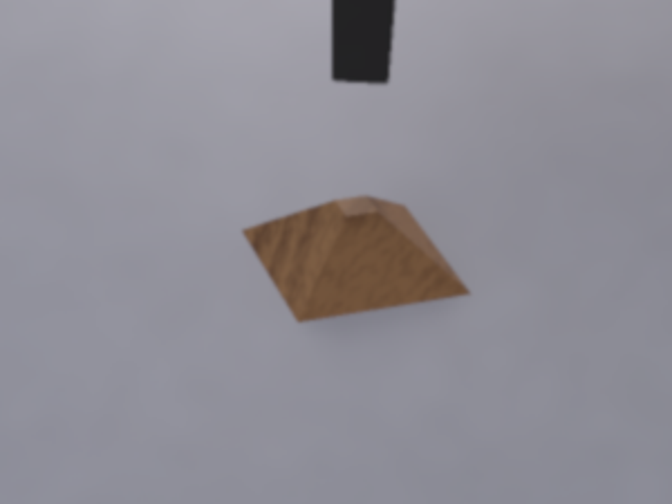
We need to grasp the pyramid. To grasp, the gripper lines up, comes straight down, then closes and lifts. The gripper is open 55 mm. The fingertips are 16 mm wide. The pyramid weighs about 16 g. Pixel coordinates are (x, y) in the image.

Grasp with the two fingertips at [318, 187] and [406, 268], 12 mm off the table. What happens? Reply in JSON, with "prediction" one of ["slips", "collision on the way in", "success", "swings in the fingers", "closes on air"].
{"prediction": "slips"}
